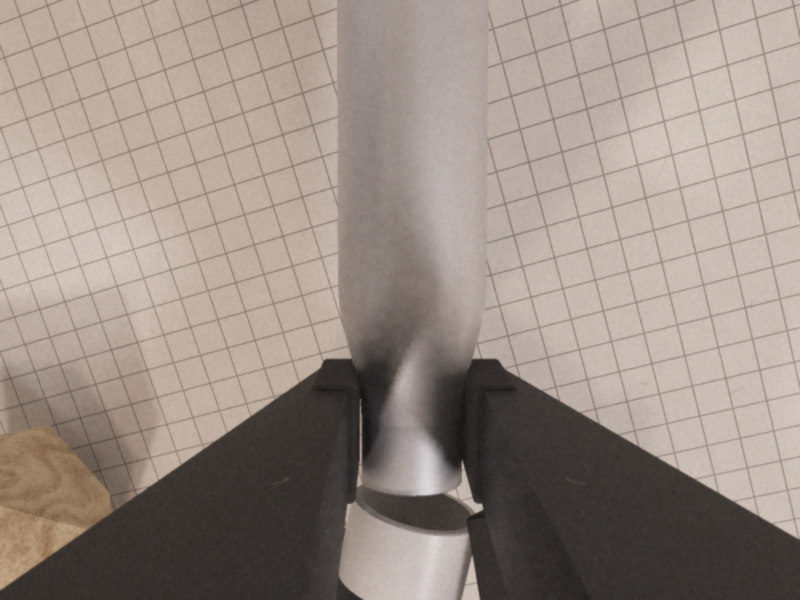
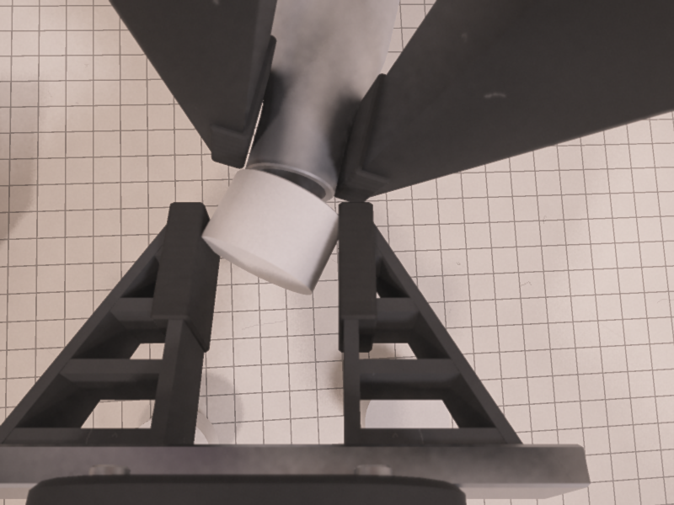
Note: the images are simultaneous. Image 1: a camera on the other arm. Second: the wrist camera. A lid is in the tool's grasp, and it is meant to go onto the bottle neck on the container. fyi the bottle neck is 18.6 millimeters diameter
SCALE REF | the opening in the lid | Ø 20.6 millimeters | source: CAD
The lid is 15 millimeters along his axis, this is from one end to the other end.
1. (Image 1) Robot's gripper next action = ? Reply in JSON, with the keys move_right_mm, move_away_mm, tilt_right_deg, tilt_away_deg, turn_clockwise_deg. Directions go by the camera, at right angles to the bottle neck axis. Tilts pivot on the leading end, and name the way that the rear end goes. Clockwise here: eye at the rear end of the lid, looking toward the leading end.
{"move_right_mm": -1.0, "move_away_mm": 1.9, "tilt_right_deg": 12, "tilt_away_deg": -3, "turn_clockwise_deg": 0}
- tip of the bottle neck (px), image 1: (411, 481)
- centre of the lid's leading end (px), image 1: (416, 505)
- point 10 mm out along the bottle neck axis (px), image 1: (411, 534)
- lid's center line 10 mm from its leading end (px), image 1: (405, 555)
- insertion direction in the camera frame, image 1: [0.00, -1.00, -0.05]
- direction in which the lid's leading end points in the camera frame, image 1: [0.21, -0.97, -0.11]
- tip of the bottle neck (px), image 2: (289, 185)
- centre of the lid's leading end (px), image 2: (290, 201)
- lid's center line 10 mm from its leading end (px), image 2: (267, 245)
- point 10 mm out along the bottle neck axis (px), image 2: (277, 231)
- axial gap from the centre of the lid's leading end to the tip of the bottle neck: 4 mm
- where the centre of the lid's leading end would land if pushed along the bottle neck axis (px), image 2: (294, 184)
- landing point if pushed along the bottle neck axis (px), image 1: (416, 484)

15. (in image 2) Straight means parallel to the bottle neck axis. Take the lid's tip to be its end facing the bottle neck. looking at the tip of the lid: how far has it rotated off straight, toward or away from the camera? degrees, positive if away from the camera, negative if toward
-2°

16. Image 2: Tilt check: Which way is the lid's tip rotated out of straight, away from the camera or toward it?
The tip is rotated 2° toward the camera.

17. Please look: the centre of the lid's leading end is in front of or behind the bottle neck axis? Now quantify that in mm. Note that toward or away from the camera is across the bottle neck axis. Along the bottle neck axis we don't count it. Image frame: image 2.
in front, 2 mm
